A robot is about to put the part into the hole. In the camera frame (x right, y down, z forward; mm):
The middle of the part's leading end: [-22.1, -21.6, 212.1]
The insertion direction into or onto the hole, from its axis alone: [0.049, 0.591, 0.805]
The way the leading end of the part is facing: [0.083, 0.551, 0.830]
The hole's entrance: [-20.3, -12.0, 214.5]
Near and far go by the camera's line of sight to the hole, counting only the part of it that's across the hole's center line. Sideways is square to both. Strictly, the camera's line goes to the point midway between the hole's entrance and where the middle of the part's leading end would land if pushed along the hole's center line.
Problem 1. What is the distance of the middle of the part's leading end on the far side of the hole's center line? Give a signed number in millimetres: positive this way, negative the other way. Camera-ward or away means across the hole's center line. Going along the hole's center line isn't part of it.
6.5
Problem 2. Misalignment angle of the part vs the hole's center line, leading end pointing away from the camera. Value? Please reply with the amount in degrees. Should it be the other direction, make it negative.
2
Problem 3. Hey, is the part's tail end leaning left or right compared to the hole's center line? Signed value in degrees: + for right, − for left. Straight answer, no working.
-3
